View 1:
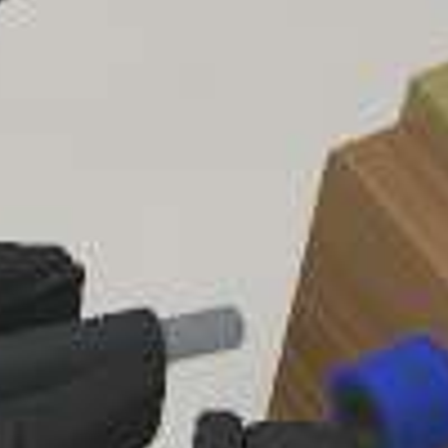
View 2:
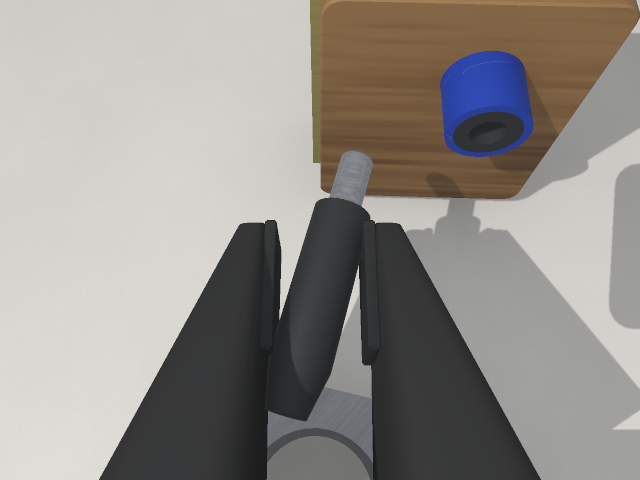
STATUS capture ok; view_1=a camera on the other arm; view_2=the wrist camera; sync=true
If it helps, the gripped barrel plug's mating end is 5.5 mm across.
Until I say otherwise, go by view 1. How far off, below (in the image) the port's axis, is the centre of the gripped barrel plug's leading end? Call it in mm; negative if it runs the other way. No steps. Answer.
-16.9
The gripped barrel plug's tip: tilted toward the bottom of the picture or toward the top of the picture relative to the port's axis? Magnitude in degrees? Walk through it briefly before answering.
Tip at (239, 325)
20 mm back along its center line: (84, 357)
If it were straight, that would be at (99, 385)
The difference has a component of 32.1 px toward the top of the picture
At about 8.31 px/mm, that's 32.1 / 8.31 = 3.9 mm
Its tail end leans asin(3.9 / 20) = 11° that way, so its tip points toward the bottom of the picture
Final answer: 11° down
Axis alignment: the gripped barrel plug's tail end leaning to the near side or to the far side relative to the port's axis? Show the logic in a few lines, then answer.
If it were straight, the gripped barrel plug would be seen about 65° from end-on
It's seen about 73° from end-on
Its tail end leans 73 - 65 = 8° to the far side, so its tip points to the near side
Final answer: far side
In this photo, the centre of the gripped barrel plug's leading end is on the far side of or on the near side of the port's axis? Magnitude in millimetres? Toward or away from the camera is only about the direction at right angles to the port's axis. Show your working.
View 1: tip at (239, 325), port at (362, 424)
View 2: tip at (358, 156), port at (488, 133)
Let g be the gap along the axis, d the offset away from view 1's camera, and s the offset downward in view 1
s ≈ -16.9 mm
In view 1 it looks 8.6 mm out along the axis: 0.89 g + 0.45 d + 0.02 s = 8.6
In view 2 it looks -21.2 mm across the axis (right is positive): -0.76 d + 0.65 s = -21.2
Solving: g = 3.2 mm, d = 13.4 mm
Final answer: 13.4 mm to the far side
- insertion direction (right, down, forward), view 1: [0.86, -0.39, 0.34]
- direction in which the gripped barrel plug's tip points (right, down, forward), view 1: [0.95, -0.21, 0.22]
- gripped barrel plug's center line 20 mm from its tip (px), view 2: (328, 262)
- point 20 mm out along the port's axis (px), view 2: (501, 243)
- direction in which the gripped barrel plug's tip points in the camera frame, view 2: [0.26, -0.88, 0.39]
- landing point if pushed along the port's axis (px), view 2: (358, 141)
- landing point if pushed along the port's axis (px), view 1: (260, 316)
